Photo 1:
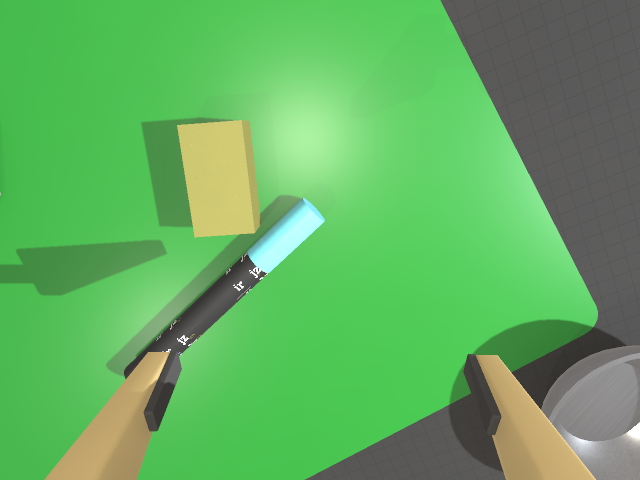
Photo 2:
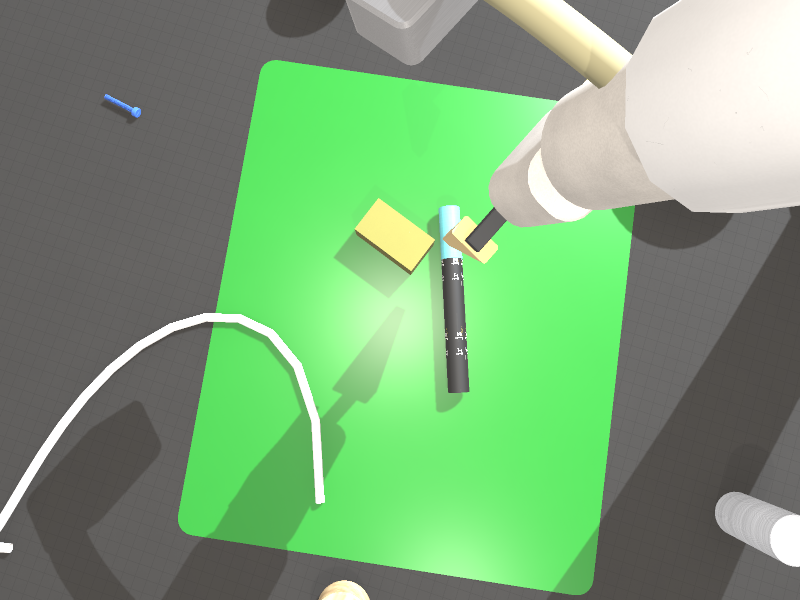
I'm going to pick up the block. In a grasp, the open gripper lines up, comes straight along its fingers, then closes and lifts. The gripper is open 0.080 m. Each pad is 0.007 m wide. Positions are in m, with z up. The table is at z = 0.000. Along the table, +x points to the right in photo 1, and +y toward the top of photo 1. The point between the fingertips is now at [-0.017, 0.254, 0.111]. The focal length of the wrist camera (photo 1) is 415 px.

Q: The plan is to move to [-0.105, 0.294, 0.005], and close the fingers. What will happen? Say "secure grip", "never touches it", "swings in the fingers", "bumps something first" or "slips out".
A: bumps something first

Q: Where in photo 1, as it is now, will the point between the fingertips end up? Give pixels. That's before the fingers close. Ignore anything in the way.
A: [150, 178]
